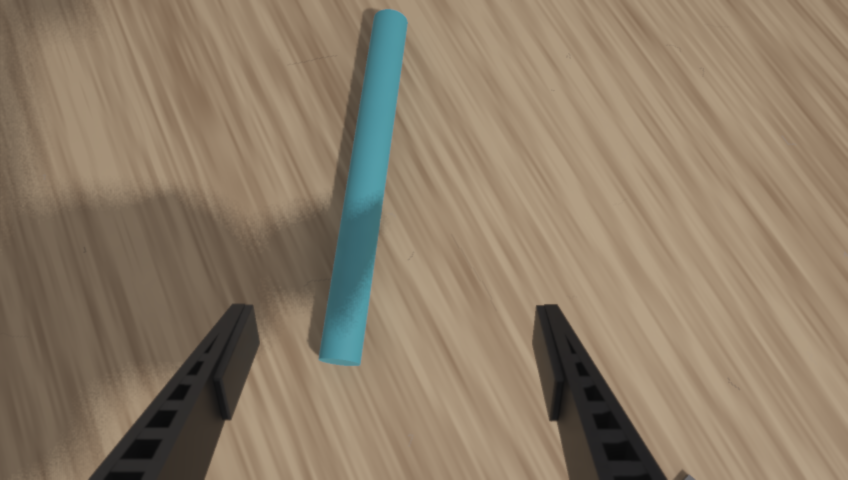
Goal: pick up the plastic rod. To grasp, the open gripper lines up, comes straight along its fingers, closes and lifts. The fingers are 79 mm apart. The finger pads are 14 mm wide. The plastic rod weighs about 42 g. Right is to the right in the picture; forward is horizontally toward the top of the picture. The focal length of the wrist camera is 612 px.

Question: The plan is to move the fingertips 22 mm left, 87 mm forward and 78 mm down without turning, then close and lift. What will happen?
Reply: It slips out as the fingers close.

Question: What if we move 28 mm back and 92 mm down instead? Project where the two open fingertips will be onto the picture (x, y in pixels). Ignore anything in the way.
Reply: [310, 440] and [502, 440]

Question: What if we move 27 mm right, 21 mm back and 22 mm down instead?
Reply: [358, 407] and [615, 408]

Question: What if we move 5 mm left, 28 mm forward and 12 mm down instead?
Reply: [259, 245] and [506, 245]

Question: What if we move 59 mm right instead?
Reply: [461, 323] and [739, 323]

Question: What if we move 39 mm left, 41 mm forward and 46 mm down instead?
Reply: [198, 243] and [405, 243]

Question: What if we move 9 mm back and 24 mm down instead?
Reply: [274, 367] and [523, 367]

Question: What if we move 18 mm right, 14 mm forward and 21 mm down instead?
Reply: [332, 296] and [574, 296]

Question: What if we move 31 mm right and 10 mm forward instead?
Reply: [367, 291] and [639, 291]
